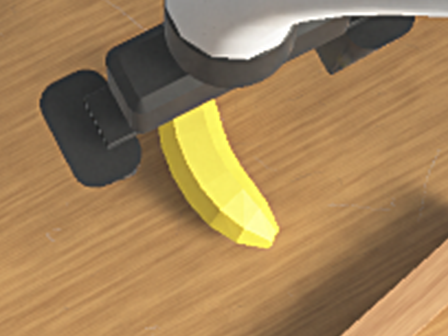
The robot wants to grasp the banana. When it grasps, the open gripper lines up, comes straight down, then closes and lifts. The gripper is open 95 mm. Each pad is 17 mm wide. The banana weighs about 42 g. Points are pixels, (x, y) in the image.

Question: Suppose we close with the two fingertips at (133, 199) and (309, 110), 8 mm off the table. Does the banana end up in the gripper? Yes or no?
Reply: Yes
